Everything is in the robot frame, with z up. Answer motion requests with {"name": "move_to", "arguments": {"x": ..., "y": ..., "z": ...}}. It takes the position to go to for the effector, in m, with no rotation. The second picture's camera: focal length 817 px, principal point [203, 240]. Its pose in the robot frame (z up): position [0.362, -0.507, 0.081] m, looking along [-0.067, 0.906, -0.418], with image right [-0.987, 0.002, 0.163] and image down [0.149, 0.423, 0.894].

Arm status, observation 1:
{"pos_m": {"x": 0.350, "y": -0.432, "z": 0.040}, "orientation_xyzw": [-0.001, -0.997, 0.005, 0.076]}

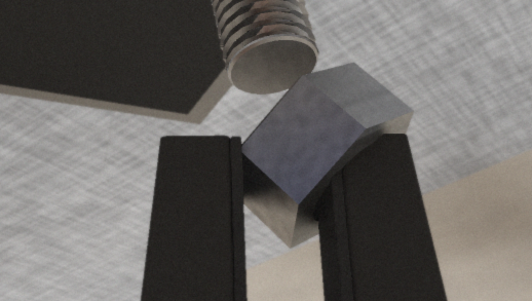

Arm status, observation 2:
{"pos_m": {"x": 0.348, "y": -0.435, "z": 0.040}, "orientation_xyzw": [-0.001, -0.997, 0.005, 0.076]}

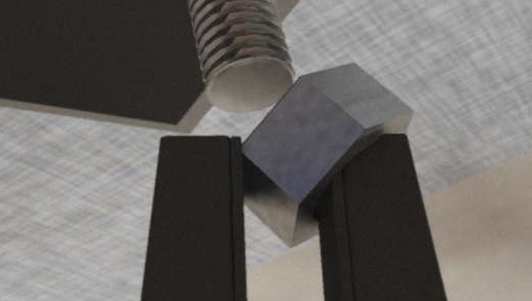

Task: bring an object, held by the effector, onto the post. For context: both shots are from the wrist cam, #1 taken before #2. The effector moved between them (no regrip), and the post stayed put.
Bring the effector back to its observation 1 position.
{"name": "move_to", "arguments": {"x": 0.350, "y": -0.432, "z": 0.040}}
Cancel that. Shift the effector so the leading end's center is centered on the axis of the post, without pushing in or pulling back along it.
{"name": "move_to", "arguments": {"x": 0.351, "y": -0.435, "z": 0.040}}
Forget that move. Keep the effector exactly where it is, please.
{"name": "move_to", "arguments": {"x": 0.348, "y": -0.435, "z": 0.040}}
